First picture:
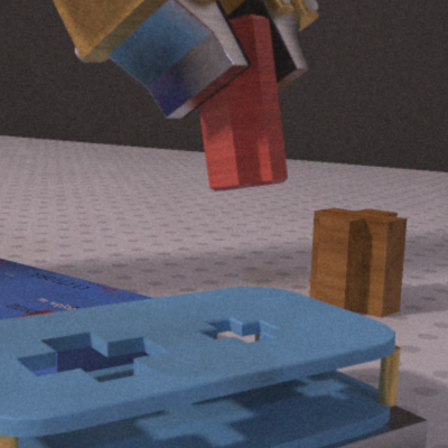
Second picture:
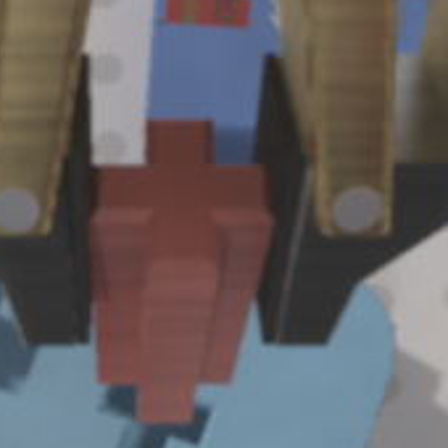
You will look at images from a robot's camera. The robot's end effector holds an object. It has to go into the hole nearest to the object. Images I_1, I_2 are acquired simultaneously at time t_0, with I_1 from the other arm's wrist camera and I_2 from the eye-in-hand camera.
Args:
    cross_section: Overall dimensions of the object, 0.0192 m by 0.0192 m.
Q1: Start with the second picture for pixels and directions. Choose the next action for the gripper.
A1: Swing the object's tail end 11 degrees down in the image, pivoting on its leading end. Twist it 20 degrees clockwise, as seen from its tail end. Shift the object 1 mm right and 2 mm up in the image. Then slide it straight in.
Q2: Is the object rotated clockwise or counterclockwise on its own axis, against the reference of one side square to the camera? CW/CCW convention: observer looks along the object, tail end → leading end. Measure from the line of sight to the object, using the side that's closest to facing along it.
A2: counterclockwise
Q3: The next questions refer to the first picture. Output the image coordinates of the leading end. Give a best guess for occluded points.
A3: (248, 187)
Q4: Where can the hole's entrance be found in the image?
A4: (238, 329)
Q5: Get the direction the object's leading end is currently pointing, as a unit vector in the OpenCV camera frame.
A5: [0.13, 0.99, 0.10]
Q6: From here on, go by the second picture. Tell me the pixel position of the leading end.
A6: (163, 365)
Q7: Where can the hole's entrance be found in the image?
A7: (157, 409)
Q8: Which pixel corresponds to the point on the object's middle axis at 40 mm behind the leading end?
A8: (180, 191)
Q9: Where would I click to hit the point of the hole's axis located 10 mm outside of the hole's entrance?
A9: (159, 396)
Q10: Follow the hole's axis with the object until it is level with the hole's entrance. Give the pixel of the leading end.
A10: (153, 420)
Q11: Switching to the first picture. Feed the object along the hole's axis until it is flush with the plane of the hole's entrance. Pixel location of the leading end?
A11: (243, 331)
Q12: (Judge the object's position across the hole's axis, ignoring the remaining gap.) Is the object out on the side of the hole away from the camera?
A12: No
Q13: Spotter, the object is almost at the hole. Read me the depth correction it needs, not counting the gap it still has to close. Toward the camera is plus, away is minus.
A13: -2 mm
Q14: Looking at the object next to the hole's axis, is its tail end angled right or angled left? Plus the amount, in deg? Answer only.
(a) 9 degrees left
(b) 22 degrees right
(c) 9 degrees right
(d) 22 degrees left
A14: a
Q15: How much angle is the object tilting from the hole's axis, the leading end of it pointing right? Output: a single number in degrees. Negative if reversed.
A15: +9
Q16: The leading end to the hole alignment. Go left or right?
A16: left
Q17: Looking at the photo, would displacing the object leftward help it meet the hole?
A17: Yes
